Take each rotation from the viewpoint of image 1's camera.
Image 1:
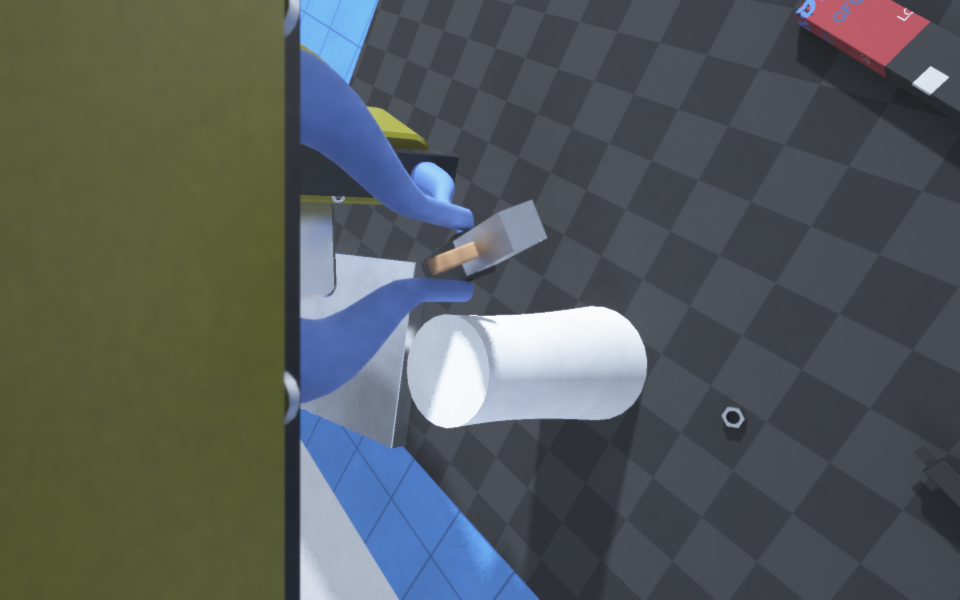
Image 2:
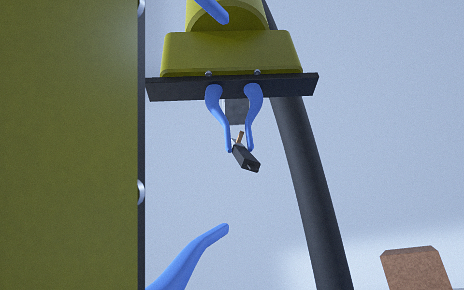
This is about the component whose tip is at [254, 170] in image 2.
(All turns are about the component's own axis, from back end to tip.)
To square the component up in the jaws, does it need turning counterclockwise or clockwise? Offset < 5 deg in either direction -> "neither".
clockwise
